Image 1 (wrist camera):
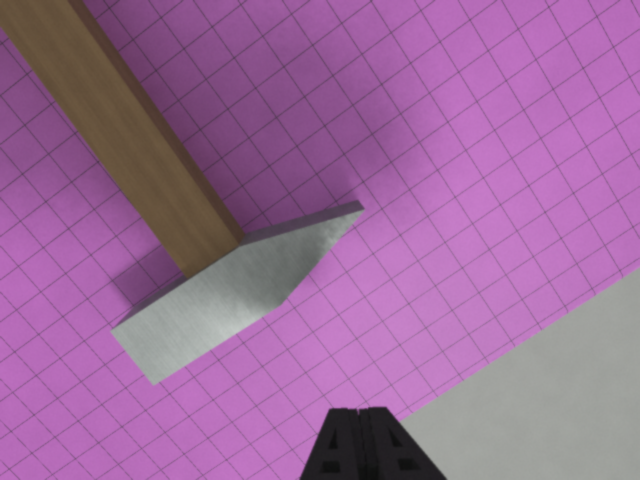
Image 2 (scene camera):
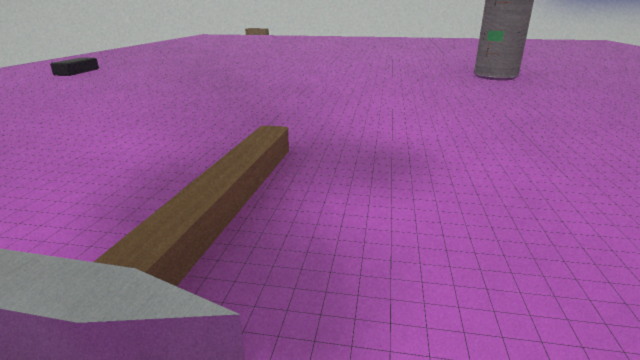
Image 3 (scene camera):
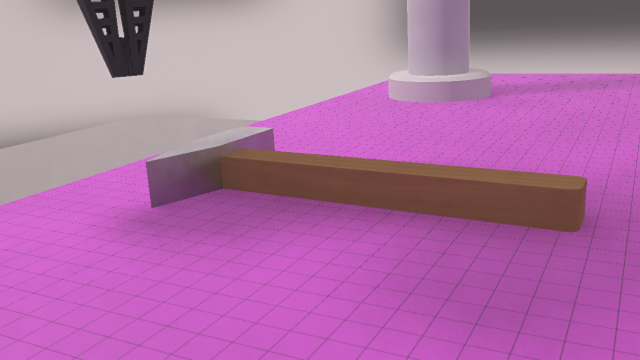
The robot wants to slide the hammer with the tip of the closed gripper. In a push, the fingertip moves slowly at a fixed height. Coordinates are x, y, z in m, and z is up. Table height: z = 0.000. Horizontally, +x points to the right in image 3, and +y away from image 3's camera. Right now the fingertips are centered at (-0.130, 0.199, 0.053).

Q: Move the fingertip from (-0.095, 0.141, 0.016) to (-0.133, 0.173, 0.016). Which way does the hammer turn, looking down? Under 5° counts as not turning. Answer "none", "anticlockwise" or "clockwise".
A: clockwise
